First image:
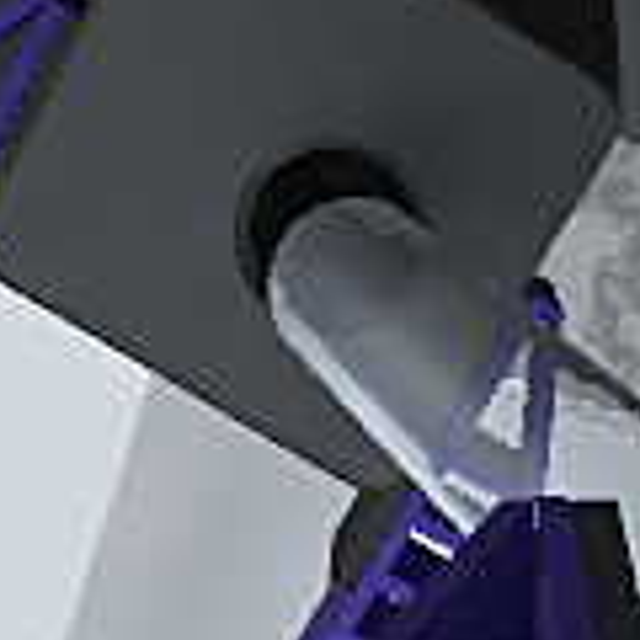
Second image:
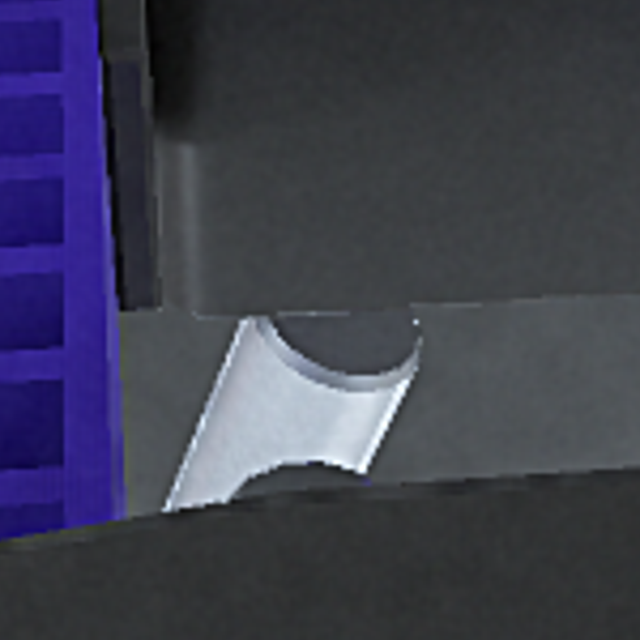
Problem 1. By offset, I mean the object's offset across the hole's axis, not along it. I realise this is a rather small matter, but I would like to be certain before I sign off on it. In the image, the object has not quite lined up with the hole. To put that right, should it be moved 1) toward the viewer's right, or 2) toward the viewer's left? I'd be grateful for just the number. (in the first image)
2
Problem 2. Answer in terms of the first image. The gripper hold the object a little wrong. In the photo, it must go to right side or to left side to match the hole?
Left side
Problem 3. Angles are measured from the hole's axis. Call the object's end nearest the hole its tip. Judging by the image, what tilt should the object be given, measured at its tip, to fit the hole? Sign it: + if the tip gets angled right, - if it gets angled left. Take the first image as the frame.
20°
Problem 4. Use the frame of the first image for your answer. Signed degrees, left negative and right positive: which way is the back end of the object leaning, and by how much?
+20°
